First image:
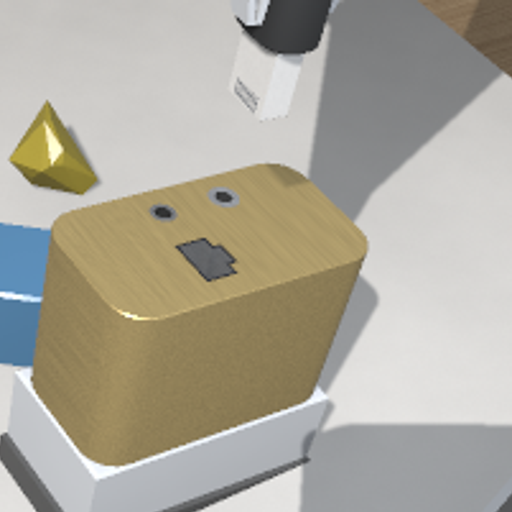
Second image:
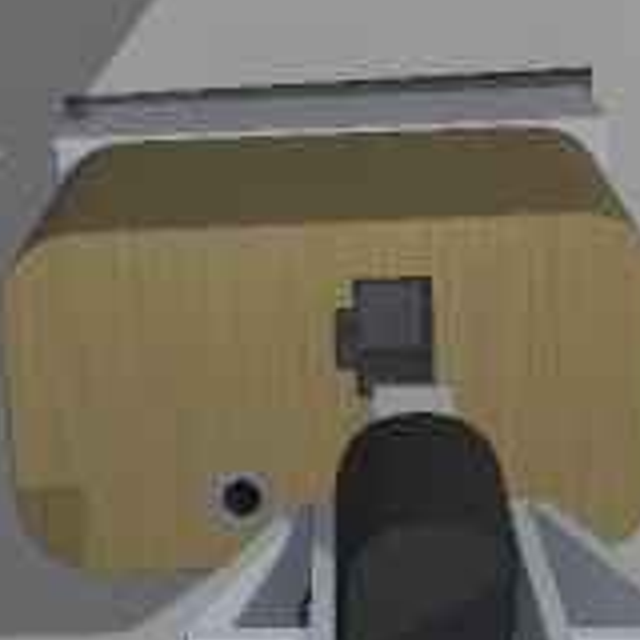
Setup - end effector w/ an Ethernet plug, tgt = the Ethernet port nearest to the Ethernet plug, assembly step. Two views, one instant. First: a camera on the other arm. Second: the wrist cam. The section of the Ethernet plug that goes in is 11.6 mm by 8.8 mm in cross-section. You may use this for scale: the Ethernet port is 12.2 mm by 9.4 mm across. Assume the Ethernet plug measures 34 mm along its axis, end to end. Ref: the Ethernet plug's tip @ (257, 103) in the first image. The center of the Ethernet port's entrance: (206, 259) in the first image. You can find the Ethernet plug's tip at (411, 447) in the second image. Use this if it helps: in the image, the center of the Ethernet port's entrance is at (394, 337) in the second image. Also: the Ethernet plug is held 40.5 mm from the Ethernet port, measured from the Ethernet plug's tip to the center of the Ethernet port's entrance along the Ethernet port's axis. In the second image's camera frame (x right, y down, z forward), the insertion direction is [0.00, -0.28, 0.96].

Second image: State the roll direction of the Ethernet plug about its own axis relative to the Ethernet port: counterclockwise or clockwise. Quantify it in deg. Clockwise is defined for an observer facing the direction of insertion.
2° clockwise

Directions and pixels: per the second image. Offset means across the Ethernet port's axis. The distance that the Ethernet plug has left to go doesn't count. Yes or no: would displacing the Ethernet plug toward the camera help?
No

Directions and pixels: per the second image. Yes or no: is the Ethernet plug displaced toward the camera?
Yes
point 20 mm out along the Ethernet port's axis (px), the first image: (226, 182)
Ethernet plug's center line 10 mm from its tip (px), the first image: (269, 55)
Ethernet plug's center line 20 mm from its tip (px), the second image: (421, 544)
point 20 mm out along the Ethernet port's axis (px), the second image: (400, 401)
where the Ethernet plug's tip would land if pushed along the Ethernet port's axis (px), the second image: (396, 308)
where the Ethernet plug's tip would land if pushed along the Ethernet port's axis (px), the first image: (212, 268)

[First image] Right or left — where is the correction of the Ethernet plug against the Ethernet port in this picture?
Left

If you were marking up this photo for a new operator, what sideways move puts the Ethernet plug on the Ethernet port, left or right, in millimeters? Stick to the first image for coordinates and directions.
Left, 2.0 mm
